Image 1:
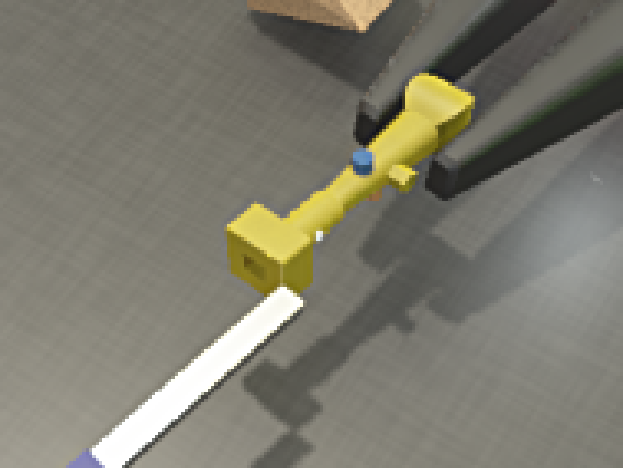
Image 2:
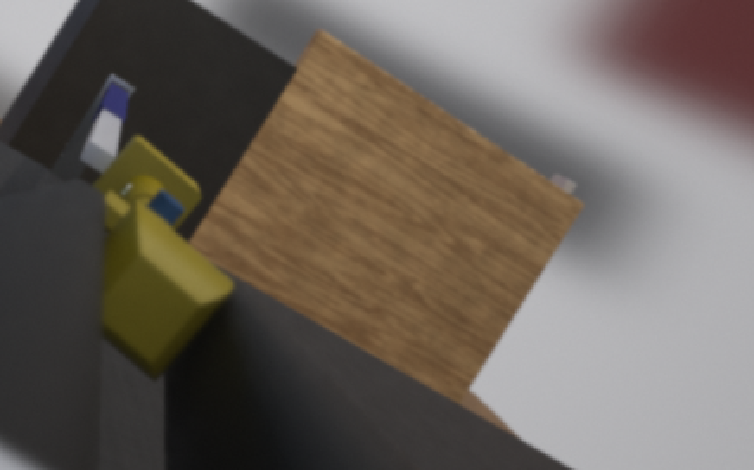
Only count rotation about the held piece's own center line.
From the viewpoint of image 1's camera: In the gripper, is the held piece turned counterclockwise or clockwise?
counterclockwise

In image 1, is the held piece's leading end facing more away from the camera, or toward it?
toward

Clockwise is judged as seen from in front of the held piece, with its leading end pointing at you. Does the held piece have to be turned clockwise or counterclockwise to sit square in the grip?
clockwise

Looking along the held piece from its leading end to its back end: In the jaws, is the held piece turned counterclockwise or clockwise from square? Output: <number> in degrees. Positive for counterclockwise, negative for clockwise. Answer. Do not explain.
8

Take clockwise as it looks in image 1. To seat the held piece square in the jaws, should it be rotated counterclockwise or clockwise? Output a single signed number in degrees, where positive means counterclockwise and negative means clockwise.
-8
